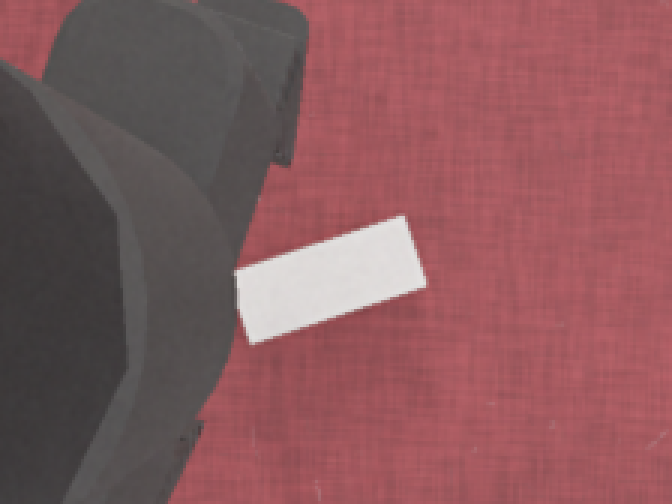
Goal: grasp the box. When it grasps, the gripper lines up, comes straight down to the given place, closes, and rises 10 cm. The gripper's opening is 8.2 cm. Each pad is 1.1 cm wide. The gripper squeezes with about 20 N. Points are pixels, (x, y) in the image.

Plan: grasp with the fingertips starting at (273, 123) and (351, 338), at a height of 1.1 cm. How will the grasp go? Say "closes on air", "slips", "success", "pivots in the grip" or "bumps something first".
success
